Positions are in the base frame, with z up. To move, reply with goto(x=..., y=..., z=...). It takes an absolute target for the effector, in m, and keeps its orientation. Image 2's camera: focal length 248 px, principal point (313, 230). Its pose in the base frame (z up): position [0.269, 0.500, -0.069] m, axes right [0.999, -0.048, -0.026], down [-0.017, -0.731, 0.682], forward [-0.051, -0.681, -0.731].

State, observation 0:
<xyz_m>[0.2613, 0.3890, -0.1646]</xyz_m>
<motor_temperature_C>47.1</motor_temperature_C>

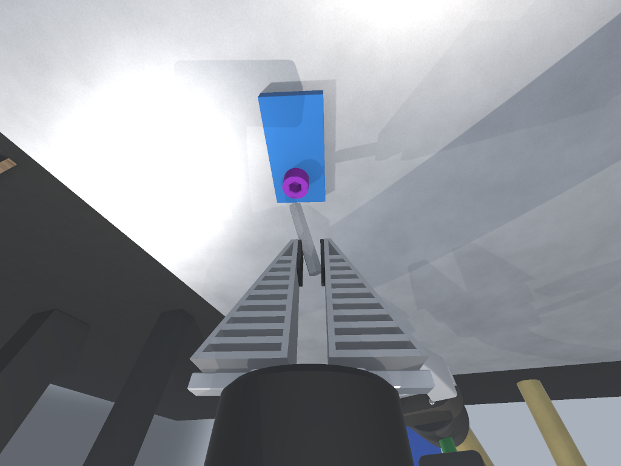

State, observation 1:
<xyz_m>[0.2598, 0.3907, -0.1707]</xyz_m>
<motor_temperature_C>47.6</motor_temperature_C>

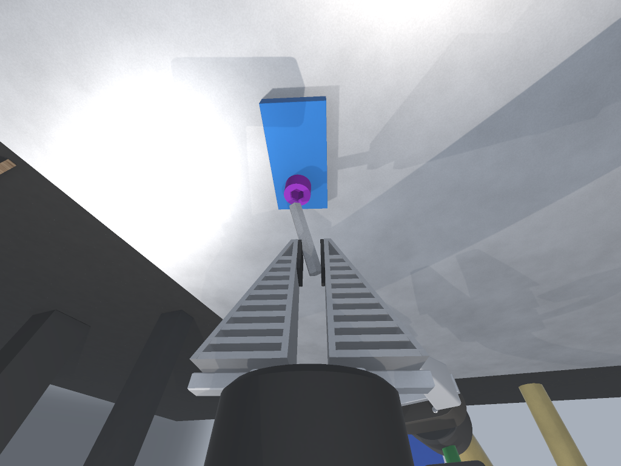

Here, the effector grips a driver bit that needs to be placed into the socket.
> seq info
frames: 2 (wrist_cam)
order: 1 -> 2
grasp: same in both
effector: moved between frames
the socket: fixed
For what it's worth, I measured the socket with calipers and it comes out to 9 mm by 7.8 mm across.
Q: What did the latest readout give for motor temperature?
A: 47.6 C

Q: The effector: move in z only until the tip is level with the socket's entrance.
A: goto(x=0.2598, y=0.3907, z=-0.1767)
